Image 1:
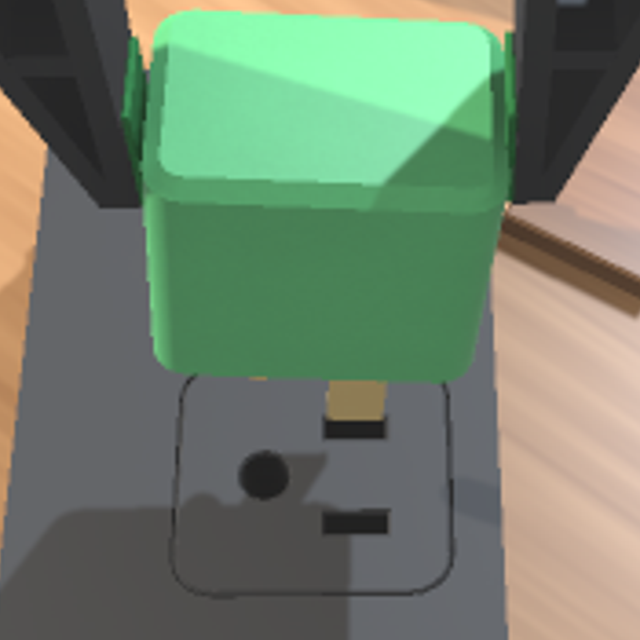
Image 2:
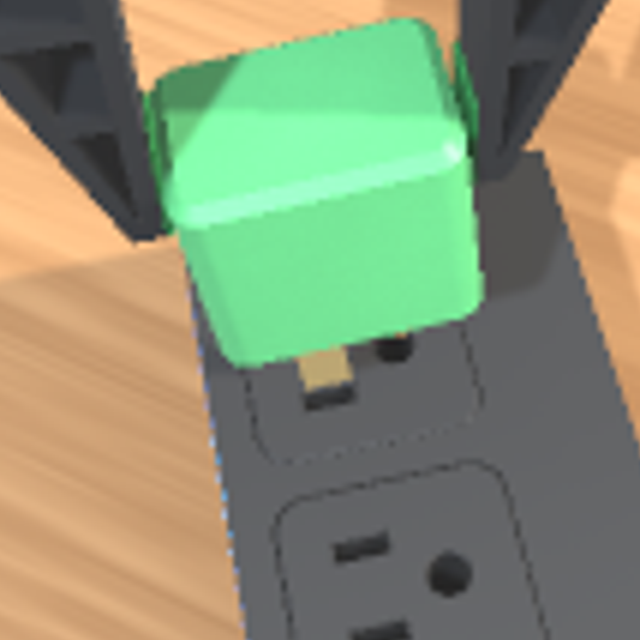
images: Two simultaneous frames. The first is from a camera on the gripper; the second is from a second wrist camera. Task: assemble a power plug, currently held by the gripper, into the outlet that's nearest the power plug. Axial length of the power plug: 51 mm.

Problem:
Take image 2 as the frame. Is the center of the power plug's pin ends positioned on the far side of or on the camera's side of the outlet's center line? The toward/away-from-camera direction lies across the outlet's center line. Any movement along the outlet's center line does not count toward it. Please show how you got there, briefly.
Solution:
Image 2: tip at (356, 332), outlet at (354, 352)
Image 1: tip at (310, 366), outlet at (313, 474)
Let g be the gap along the axis, d the offset away from image 2's camera, and s the offset to the right in image 2
s ≈ 0.6 mm
In image 2 it looks 2.6 mm out along the axis: 0.49 g + 0.87 d = 2.6
In image 1 it looks 12.5 mm out along the axis: 0.44 g - 0.89 d + 0.14 s = 12.5
Solving: g = 16.0 mm, d = -6.0 mm
So: camera's side
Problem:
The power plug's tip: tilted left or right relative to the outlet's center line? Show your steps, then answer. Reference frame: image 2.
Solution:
Tip at (356, 332)
50 mm back along its center line: (304, 116)
If it were straight, that would be at (330, 111)
The difference has a component of 26.3 px left
At about 8.82 px/mm, that's 26.3 / 8.82 = 3.0 mm
Its top leans asin(3.0 / 50) = 3° that way, so its tip points right
So: right
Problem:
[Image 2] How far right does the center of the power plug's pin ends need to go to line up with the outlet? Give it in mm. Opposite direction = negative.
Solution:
-0.6
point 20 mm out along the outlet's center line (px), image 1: (309, 395)
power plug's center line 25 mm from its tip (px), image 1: (318, 249)
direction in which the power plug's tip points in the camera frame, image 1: [-0.08, 0.57, 0.82]
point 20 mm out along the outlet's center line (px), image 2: (345, 281)
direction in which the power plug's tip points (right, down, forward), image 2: [0.10, 0.56, 0.83]
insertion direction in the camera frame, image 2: [0.04, 0.57, 0.82]
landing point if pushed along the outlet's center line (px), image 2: (362, 387)
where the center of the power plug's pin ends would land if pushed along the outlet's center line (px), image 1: (314, 430)
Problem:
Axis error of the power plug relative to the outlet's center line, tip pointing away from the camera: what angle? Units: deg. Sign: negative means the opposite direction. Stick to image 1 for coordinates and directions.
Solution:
0
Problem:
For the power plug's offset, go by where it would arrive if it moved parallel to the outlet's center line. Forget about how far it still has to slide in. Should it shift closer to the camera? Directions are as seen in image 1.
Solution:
Yes
